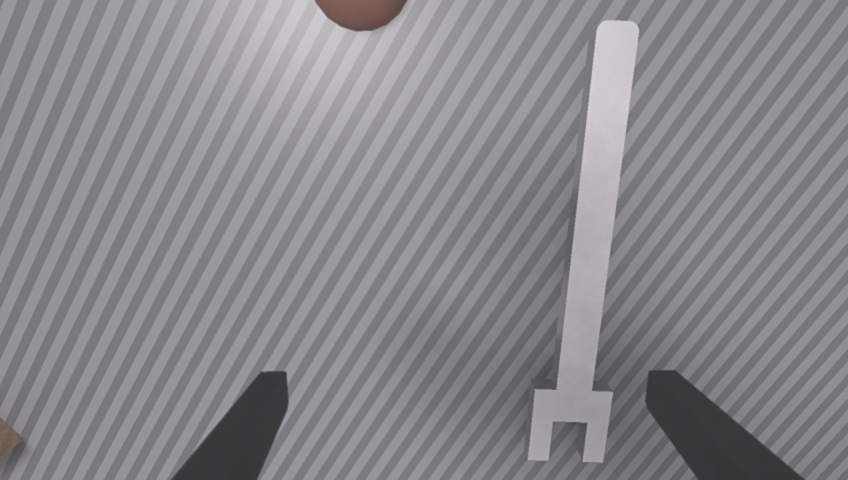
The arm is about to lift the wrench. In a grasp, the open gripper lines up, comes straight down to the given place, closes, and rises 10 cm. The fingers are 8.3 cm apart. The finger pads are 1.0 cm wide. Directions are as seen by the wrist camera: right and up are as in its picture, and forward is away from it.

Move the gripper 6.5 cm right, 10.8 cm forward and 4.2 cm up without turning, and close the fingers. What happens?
It's held firmly, and lifts cleanly.
